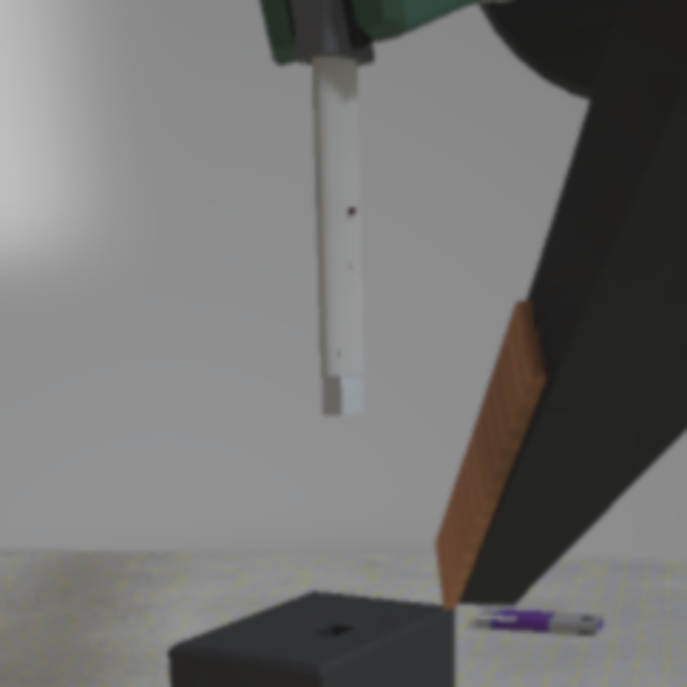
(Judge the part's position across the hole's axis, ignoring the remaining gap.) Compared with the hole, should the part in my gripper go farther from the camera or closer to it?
It should go closer to the camera.
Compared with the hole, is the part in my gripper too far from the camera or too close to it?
It's too far from the camera.
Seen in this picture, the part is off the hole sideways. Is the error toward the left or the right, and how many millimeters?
Toward the right, 1.9 mm
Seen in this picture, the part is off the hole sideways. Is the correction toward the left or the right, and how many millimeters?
Toward the left, 1.9 mm
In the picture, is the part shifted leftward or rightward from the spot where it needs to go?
It's shifted rightward.
